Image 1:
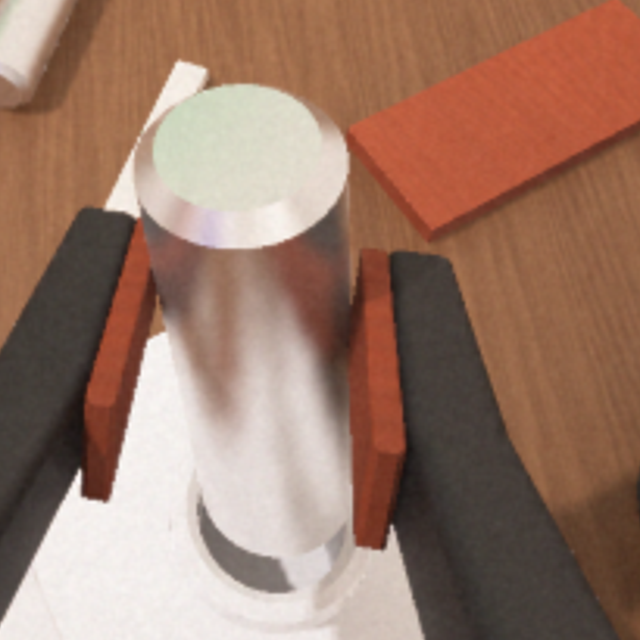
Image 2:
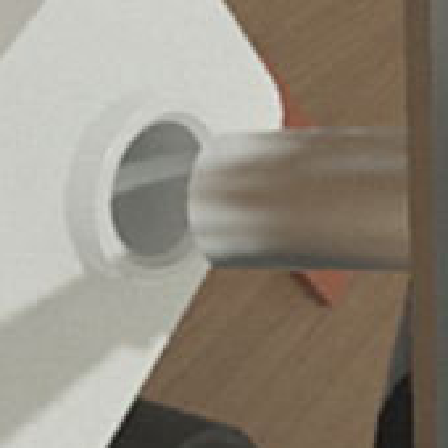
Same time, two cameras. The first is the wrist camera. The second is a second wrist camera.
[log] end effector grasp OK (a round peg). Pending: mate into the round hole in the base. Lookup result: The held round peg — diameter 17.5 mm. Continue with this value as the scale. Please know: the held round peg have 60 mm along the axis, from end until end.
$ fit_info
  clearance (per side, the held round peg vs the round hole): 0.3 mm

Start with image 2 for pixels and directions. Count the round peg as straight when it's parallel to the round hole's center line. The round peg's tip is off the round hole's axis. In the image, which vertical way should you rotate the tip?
Up

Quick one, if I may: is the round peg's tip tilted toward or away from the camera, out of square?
Toward

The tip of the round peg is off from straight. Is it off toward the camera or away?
toward

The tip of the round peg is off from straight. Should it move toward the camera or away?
away
